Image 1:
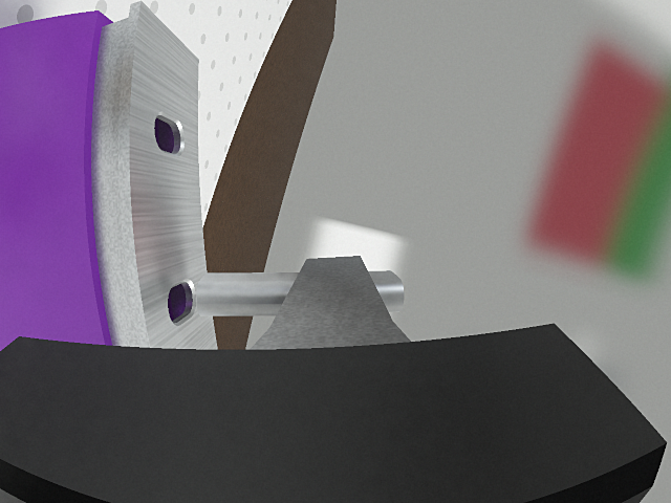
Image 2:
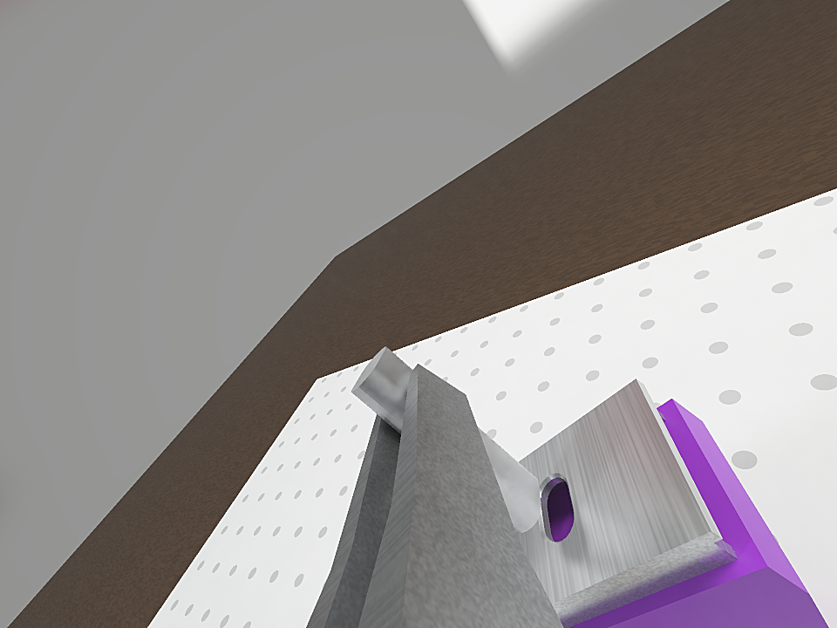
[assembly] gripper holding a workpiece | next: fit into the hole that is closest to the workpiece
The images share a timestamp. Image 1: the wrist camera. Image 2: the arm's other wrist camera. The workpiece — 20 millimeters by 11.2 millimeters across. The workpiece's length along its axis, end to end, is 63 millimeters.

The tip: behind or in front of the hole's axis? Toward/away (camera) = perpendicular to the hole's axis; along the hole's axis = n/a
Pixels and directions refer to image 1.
In front
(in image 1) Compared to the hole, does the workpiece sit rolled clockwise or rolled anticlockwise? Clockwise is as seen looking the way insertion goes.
Anticlockwise
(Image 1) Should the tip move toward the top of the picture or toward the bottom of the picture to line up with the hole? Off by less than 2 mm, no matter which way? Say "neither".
Down
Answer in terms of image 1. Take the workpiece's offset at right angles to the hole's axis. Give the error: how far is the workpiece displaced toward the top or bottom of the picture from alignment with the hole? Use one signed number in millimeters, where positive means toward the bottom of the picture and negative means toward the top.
-2 mm
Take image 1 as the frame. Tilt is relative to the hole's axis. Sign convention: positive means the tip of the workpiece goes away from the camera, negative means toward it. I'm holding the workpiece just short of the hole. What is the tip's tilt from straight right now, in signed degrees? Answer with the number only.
-9
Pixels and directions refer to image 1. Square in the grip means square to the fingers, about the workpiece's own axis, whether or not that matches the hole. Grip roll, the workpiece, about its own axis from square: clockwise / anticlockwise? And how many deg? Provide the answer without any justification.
6° clockwise
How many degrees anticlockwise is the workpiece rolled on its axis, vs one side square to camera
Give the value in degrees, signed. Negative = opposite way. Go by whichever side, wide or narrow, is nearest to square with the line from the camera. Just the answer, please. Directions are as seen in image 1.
18
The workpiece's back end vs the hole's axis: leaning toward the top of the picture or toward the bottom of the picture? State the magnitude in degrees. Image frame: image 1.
2° down
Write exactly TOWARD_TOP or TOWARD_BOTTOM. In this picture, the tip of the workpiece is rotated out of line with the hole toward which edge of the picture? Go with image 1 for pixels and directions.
TOWARD_TOP
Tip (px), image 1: (203, 293)
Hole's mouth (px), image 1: (183, 301)
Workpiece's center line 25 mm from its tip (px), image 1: (279, 293)
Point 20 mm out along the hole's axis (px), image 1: (238, 300)
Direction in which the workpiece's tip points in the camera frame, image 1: [-0.99, 0.01, -0.14]
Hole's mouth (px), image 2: (553, 506)
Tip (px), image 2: (525, 503)
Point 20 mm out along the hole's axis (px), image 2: (504, 476)
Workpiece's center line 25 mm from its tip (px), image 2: (466, 451)
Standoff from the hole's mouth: 9 mm
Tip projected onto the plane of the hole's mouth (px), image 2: (547, 516)
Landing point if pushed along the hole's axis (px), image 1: (179, 294)
